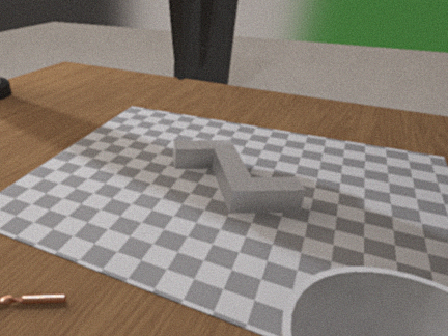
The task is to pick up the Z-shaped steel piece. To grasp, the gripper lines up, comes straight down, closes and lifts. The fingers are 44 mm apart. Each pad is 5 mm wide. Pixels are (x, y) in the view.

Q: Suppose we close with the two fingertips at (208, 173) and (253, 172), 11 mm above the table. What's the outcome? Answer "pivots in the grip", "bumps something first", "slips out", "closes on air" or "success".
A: success
